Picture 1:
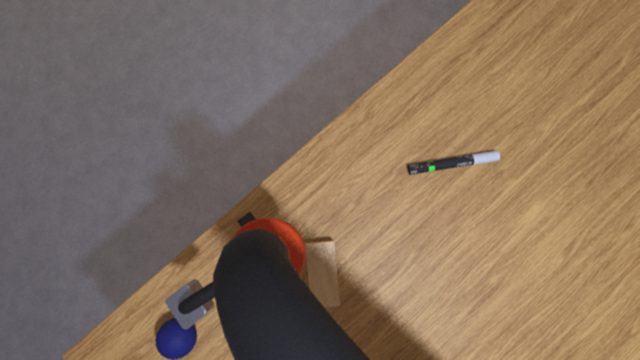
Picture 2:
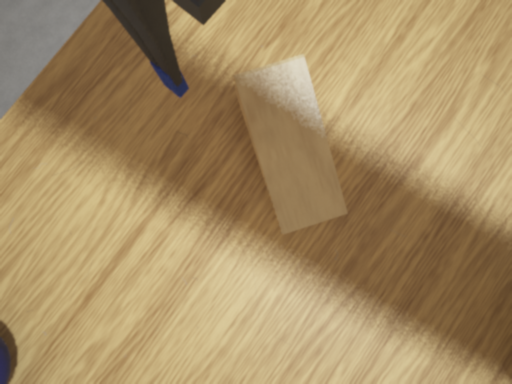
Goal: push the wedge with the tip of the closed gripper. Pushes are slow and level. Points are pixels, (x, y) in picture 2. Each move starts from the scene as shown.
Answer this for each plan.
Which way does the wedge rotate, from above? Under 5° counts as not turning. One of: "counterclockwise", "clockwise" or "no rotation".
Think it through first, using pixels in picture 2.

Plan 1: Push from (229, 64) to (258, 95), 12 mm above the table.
Center of mass: (285, 130)
Looking along the push, its line passes 2 mm left of the center of mass.
That leaves almost no lever to turn it.
Answer: no rotation

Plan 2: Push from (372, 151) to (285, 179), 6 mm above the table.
Center of mass: (285, 130)
Looking along the push, its line passes 29 mm left of the center of mass.
Pushing on the left turns it clockwise.
Answer: clockwise

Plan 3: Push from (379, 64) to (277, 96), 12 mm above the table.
Center of mass: (285, 130)
Looking along the push, its line passes 21 mm right of the center of mass.
Pushing on the right turns it counterclockwise.
Answer: counterclockwise

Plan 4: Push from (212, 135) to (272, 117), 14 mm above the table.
Center of mass: (285, 130)
Looking along the push, its line passes 9 mm left of the center of mass.
Pushing on the left turns it clockwise.
Answer: clockwise

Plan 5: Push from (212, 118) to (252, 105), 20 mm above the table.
Center of mass: (285, 130)
Looking along the push, its line passes 17 mm left of the center of mass.
Pushing on the left turns it clockwise.
Answer: clockwise

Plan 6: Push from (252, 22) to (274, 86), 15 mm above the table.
Center of mass: (285, 130)
Looking along the push, its line passes 1 mm left of the center of mass.
That leaves almost no lever to turn it.
Answer: no rotation

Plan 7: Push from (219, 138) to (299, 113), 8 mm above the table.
Center of mass: (285, 130)
Looking along the push, its line passes 8 mm left of the center of mass.
Pushing on the left turns it clockwise.
Answer: clockwise

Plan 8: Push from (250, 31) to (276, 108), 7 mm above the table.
Center of mass: (285, 130)
The line of the push goes through the center of mass.
That leaves almost no lever to turn it.
Answer: no rotation
